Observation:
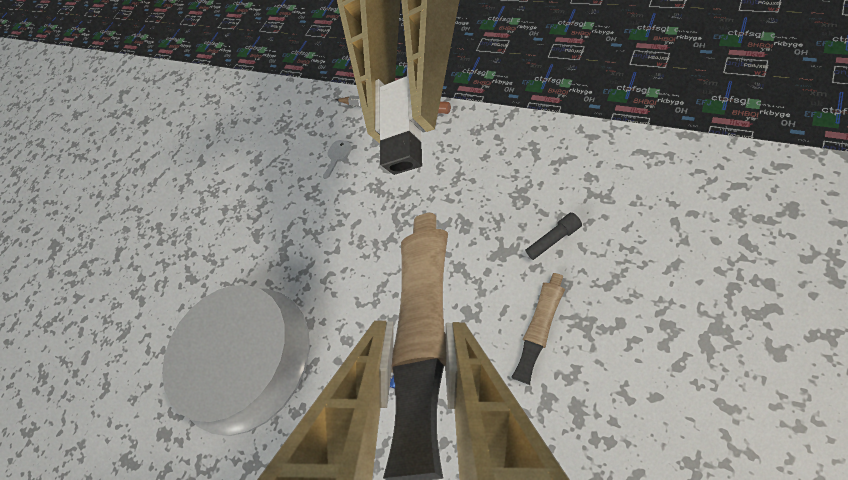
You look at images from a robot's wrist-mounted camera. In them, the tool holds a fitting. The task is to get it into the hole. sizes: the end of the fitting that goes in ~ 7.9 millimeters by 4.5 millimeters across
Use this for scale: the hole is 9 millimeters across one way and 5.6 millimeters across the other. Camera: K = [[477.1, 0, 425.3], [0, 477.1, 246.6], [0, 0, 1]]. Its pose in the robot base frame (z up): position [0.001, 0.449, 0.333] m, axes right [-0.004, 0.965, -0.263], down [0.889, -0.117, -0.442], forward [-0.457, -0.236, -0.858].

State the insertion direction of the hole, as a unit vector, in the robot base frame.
[-0.99, 0.00, 0.15]

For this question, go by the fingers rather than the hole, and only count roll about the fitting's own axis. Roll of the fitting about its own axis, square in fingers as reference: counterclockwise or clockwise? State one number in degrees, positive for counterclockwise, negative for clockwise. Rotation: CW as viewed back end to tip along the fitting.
+26.6

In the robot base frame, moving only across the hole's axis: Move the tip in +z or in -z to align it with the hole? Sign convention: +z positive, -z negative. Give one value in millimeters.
-3.4

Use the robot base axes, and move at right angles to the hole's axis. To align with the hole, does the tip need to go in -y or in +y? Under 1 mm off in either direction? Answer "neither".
-y

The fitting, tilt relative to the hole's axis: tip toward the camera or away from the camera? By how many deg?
21.9° away

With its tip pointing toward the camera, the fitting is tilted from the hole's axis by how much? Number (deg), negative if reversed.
-21.9

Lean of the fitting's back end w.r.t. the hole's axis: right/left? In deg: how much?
4.0° left

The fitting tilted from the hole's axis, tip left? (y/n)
no

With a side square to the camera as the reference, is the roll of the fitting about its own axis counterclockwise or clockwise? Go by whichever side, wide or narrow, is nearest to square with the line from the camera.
counterclockwise

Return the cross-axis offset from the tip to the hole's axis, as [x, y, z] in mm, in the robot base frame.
[-0.5, -9.0, -3.4]

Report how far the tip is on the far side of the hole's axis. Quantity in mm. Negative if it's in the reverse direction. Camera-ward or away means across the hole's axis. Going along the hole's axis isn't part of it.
-5.8

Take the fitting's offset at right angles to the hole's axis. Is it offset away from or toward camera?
Toward
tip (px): x=425, y=218
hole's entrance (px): x=401, y=166
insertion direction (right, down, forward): [-0.03, -0.94, 0.33]
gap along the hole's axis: 22.7 mm
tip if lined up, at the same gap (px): x=402, y=225
